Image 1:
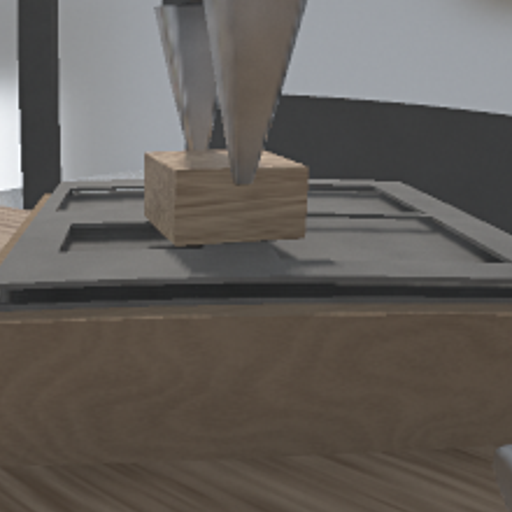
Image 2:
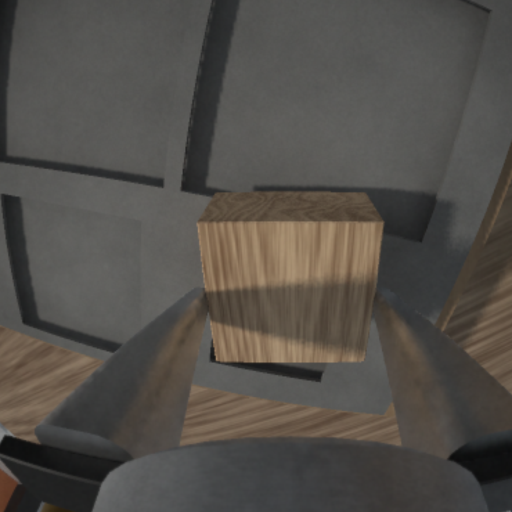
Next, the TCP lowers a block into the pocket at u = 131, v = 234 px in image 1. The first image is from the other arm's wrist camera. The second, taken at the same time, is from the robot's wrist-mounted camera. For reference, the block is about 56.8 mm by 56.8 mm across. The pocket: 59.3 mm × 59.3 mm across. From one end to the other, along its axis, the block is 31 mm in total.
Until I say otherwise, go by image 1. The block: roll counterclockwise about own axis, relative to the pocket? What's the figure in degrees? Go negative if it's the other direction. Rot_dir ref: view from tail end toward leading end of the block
12
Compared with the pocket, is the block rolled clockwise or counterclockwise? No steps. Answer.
Counterclockwise
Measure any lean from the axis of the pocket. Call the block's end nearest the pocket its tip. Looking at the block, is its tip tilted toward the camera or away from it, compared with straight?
away
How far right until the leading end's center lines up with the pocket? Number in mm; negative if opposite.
-39
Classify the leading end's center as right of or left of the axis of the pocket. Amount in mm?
39 mm right
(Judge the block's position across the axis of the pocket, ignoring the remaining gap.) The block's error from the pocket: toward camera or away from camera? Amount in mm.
Away from camera, 3 mm.
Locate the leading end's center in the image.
(220, 227)
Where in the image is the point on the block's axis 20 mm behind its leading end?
(221, 183)
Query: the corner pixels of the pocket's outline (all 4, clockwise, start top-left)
(71, 223), (194, 220), (204, 248), (58, 252)
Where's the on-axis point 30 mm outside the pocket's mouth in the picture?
(130, 167)
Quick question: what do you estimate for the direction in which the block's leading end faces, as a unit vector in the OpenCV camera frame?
[-0.02, 0.90, 0.44]
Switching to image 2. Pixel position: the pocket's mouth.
(276, 329)
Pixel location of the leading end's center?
(290, 258)
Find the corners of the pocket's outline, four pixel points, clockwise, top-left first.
(221, 262), (355, 290), (320, 382), (209, 361)
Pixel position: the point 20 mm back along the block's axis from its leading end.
(290, 284)
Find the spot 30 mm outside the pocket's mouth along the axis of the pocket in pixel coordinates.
(271, 375)
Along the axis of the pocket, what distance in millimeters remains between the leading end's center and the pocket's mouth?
2 mm
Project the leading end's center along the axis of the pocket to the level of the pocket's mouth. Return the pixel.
(290, 255)
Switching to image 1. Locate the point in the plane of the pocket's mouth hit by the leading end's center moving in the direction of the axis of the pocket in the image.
(220, 232)
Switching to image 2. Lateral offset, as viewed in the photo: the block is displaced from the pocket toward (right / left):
Right
